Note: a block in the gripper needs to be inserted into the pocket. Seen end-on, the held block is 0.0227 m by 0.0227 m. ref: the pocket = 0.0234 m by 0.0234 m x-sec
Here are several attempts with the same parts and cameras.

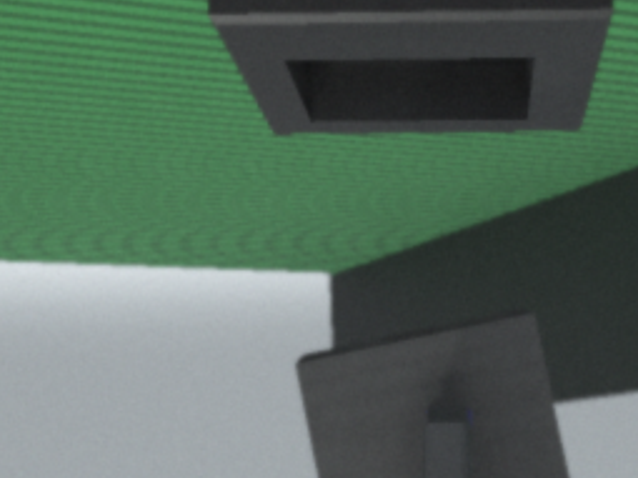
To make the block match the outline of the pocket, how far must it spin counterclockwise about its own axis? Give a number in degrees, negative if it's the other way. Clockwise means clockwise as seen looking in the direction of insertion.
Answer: -1
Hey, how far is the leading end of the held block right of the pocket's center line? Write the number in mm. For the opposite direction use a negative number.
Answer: 0
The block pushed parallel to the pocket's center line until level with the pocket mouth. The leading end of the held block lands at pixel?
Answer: [417, 97]

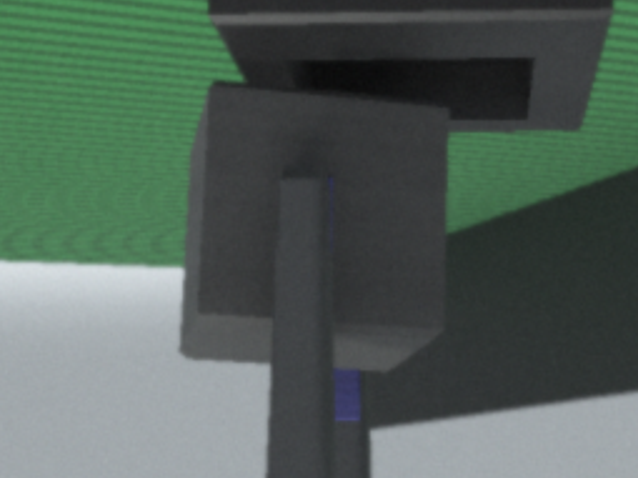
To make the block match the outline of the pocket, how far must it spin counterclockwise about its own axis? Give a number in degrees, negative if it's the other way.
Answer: 15
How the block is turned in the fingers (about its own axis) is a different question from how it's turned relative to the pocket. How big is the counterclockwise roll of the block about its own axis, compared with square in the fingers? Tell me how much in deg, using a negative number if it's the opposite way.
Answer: -16
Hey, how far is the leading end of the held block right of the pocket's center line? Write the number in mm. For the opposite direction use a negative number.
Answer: -10
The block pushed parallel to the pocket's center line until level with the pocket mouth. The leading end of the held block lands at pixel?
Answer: [313, 92]

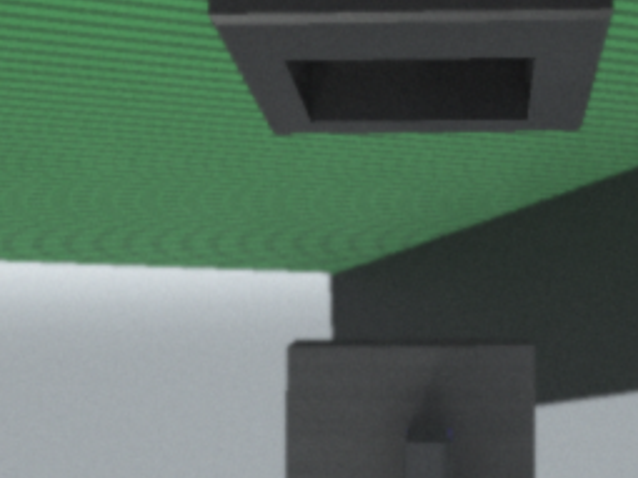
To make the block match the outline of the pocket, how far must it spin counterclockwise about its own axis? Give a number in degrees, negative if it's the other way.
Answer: 0
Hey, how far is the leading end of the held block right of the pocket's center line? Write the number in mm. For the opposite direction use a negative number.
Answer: 0
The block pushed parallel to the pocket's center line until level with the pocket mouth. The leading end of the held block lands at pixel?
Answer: [414, 92]

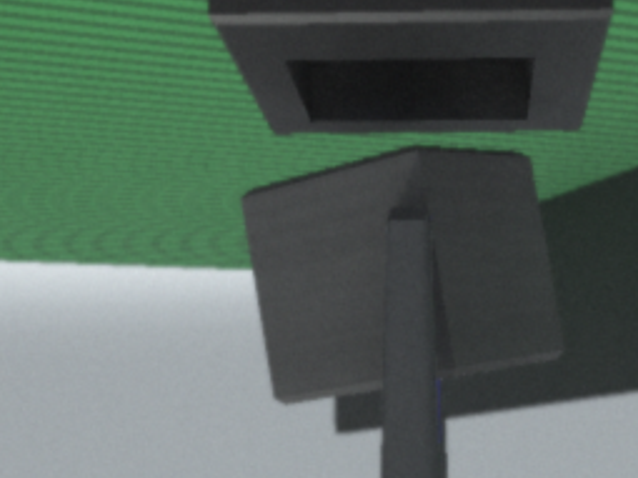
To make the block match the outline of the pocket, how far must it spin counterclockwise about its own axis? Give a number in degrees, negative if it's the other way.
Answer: -32
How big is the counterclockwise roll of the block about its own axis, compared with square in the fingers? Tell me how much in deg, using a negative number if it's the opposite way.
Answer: 32
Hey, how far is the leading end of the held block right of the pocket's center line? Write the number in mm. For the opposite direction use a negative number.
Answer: -3
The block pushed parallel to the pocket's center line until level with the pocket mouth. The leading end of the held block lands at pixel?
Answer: [387, 119]

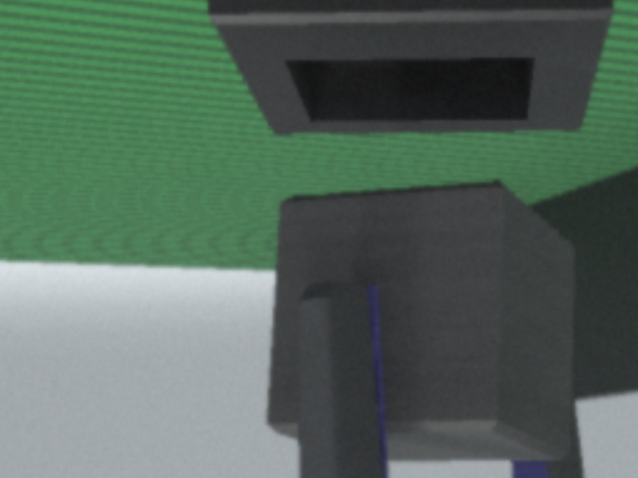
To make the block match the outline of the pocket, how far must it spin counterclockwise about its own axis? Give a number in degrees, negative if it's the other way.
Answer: -20
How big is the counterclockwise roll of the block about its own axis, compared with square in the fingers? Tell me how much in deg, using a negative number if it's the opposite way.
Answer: -16
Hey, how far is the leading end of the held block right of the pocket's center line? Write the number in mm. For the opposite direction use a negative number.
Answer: 2
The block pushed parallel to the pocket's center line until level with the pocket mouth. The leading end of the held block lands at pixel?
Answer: [432, 92]

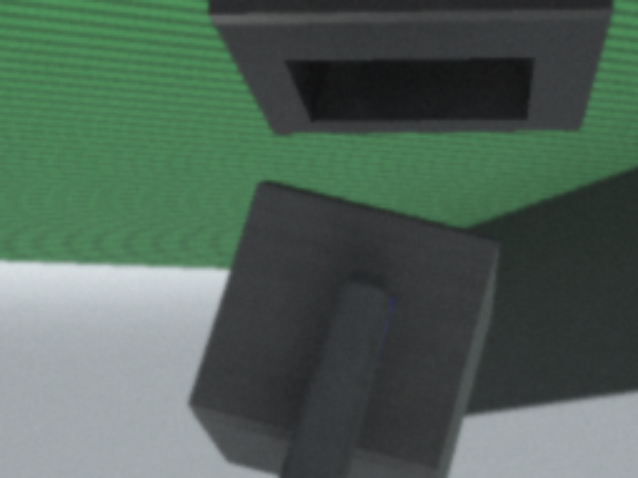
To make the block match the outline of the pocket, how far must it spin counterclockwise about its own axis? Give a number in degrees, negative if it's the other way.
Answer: 0
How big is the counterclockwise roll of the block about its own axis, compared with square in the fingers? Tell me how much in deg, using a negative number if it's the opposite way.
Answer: 0
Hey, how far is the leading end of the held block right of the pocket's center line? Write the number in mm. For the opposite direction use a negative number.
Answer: -3
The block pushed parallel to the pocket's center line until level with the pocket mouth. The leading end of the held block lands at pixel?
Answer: [384, 84]

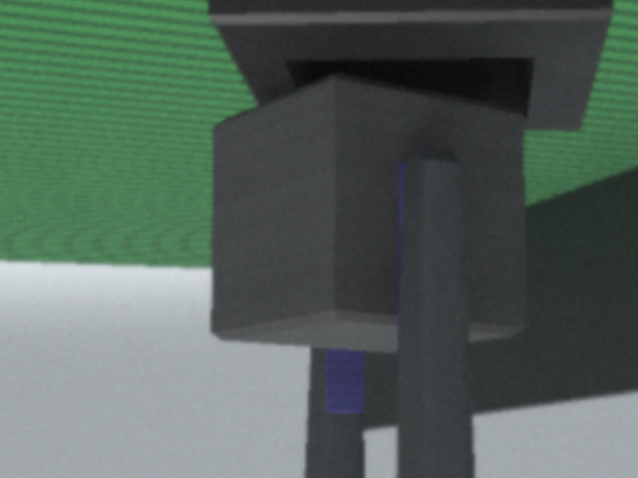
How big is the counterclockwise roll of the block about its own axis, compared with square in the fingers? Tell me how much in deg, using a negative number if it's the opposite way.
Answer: -19
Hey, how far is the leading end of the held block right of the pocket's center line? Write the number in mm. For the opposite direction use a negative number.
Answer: -5
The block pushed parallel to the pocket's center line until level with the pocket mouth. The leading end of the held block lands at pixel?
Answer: [366, 97]

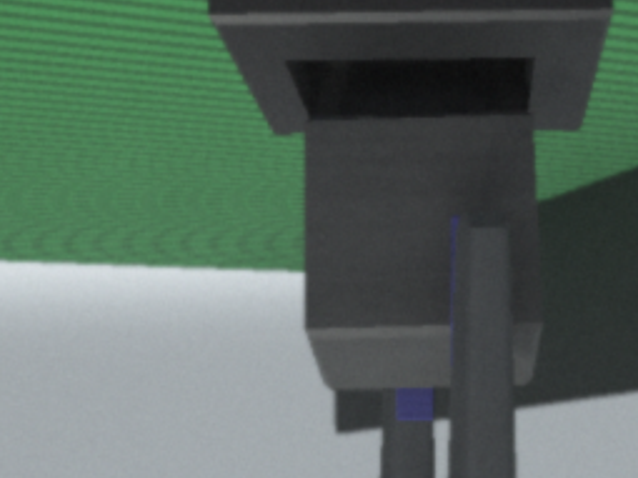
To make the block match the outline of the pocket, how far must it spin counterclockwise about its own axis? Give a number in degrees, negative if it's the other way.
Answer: 1
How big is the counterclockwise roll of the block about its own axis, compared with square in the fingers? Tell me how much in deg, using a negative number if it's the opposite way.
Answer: 13
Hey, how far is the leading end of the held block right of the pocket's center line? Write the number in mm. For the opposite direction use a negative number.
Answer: 1
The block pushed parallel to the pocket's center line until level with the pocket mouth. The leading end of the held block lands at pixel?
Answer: [420, 114]
